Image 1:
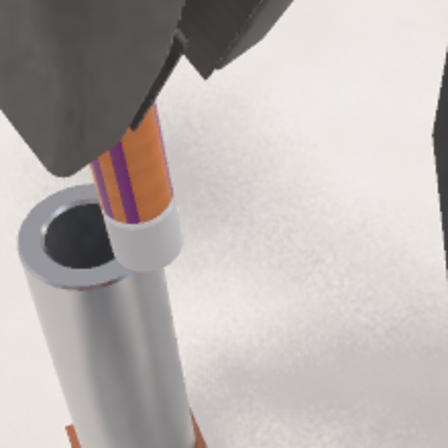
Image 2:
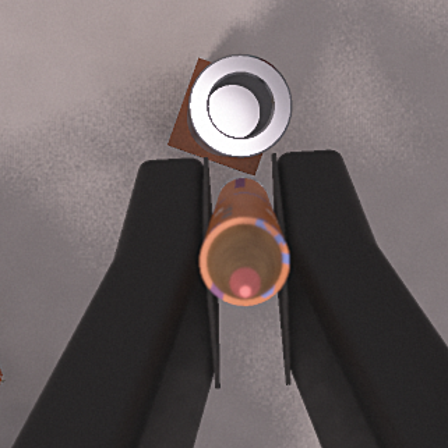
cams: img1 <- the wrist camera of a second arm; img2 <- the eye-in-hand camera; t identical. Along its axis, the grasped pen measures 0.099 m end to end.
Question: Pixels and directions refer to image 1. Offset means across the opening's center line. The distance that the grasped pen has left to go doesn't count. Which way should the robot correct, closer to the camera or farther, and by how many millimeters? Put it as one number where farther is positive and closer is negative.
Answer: +14.7 mm

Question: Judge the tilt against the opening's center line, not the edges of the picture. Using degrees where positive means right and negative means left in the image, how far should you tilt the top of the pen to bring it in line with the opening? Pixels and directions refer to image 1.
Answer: 2°

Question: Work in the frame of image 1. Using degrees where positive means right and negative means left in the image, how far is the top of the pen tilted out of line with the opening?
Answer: -2°

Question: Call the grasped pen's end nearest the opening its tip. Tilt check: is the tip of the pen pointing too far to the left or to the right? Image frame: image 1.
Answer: right

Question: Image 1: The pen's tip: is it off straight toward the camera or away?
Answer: Away, by 3°.

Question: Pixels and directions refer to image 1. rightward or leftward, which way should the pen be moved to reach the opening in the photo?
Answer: leftward
